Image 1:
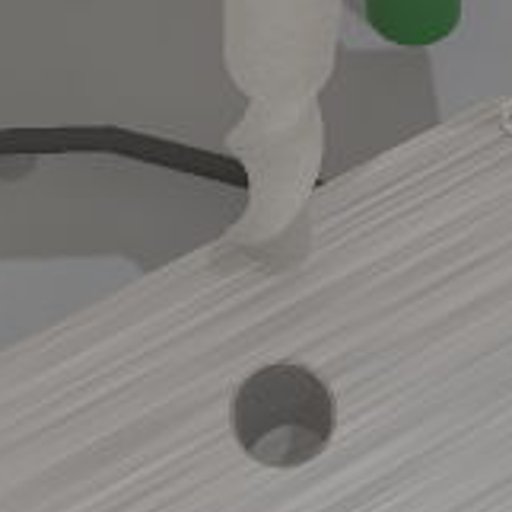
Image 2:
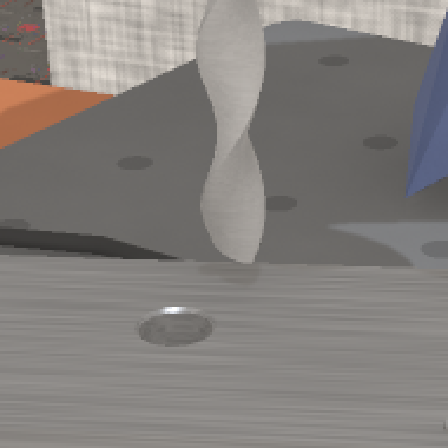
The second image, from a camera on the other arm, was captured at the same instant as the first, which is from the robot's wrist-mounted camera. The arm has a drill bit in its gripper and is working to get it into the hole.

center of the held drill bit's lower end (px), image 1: (267, 244)
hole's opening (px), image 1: (282, 411)
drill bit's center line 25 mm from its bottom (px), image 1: (272, 168)
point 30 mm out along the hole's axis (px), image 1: (268, 315)
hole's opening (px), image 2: (175, 326)
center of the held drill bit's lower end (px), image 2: (233, 248)
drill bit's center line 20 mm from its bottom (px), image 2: (232, 151)
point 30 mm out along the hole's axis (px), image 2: (164, 166)
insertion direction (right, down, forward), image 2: [0.03, 0.82, 0.58]
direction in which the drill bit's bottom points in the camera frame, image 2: [0.00, 0.75, 0.67]
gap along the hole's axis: 6.4 mm
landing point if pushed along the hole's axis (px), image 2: (235, 279)
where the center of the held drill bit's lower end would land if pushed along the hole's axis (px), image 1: (270, 265)
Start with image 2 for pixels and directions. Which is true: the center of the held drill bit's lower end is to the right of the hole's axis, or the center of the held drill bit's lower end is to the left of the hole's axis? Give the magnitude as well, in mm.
11.2 mm right
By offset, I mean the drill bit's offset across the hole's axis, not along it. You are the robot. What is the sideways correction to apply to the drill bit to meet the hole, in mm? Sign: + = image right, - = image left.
-11.2 mm
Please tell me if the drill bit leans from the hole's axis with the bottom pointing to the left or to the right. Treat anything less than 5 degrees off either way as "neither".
neither
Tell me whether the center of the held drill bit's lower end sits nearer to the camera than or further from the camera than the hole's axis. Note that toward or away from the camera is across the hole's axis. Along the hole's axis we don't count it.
further
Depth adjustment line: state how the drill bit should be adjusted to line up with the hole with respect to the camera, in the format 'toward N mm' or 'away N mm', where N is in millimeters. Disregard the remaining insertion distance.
toward 16.7 mm
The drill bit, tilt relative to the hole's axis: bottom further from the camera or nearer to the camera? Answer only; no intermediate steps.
further
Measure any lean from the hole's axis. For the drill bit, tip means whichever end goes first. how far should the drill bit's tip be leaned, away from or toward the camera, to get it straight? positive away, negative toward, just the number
-7°
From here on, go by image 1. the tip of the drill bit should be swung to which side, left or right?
right
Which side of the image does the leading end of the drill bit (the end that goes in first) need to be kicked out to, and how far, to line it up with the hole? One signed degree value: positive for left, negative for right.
-4°
